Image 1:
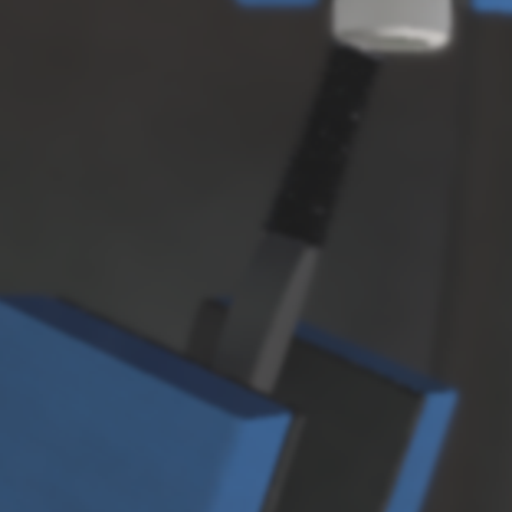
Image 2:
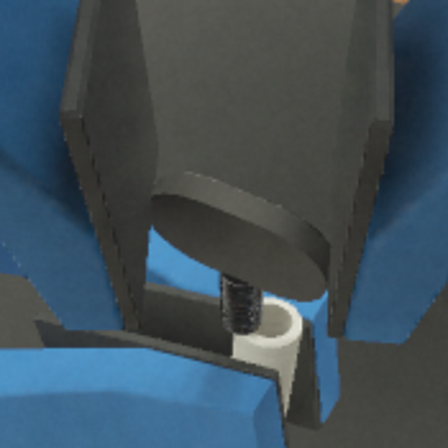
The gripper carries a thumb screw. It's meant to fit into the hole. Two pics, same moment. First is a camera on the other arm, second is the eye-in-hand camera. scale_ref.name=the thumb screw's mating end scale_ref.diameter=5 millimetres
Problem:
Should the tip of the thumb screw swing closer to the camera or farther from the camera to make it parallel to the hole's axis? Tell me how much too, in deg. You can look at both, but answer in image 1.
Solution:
5° farther
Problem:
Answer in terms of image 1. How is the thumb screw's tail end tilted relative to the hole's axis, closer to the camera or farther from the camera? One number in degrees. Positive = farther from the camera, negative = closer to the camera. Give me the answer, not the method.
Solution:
5
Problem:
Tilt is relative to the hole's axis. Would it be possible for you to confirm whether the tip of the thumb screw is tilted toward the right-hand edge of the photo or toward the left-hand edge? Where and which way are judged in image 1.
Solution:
It is tilted toward the right-hand edge.
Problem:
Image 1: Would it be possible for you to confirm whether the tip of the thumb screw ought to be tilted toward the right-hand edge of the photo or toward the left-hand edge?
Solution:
It ought to be tilted toward the left-hand edge.
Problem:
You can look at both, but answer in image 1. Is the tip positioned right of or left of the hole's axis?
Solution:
Left
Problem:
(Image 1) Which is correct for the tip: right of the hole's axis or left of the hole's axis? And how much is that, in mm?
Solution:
2 mm left
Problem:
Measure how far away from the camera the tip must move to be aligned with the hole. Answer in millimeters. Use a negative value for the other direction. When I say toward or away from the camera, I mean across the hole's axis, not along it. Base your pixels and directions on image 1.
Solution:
3
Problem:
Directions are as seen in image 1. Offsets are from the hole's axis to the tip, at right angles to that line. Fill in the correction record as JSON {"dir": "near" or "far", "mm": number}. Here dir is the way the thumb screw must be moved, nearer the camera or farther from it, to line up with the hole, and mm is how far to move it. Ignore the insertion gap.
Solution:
{"dir": "far", "mm": 3}
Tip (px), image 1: [359, 47]
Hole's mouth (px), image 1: [391, 41]
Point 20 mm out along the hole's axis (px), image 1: [381, 317]
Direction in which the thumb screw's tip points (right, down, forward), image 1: [0.34, -0.90, -0.27]
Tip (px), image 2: [242, 318]
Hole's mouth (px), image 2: [269, 320]
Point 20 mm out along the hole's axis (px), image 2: [286, 201]
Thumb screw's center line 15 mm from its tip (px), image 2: [241, 264]
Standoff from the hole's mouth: 1 mm
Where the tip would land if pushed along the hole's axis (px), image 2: [241, 322]
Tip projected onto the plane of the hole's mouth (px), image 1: [360, 35]
